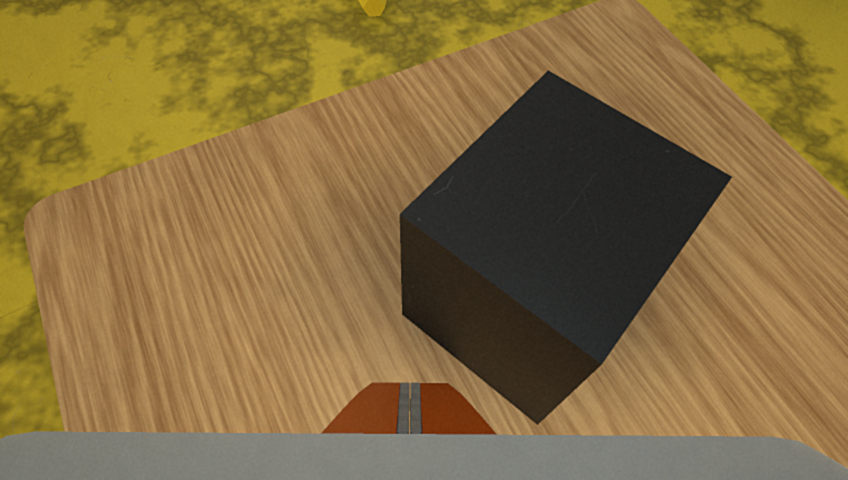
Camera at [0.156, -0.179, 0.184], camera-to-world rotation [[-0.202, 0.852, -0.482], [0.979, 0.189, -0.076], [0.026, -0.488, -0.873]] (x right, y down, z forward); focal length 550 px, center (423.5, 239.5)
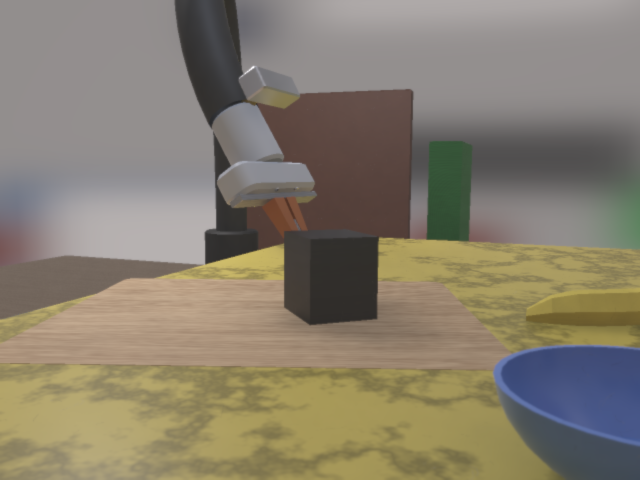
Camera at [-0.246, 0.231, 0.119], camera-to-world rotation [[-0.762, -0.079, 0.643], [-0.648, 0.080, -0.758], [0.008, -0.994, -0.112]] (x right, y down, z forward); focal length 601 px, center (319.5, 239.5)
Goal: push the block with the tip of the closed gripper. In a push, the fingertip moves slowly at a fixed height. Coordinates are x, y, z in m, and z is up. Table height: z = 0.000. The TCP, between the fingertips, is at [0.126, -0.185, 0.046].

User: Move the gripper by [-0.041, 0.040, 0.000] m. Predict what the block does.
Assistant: It slides, and turns counterclockwise by about 30° (seen from above).

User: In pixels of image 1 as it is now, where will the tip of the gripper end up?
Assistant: [583, 286]

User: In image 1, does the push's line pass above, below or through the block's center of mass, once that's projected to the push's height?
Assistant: Below it

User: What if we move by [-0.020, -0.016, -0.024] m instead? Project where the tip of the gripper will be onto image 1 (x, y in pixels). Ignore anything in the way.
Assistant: [371, 344]
